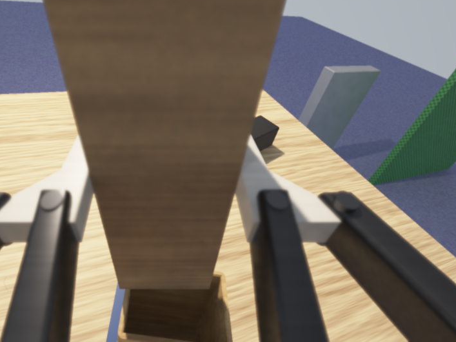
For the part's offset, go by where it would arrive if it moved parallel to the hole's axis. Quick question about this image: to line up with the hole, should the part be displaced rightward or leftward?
It should be displaced rightward.

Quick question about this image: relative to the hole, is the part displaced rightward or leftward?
It's displaced leftward.

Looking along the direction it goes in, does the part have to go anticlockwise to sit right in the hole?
No

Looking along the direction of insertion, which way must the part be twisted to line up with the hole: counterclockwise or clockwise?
clockwise

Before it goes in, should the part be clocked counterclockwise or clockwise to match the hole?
clockwise

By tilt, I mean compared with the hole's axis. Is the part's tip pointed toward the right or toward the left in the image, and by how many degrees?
Toward the right, 5°

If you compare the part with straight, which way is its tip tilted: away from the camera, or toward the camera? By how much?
Away from the camera, 7 degrees

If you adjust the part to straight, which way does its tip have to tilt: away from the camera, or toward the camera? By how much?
Toward the camera, 7 degrees

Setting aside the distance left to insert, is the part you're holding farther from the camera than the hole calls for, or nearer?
Farther
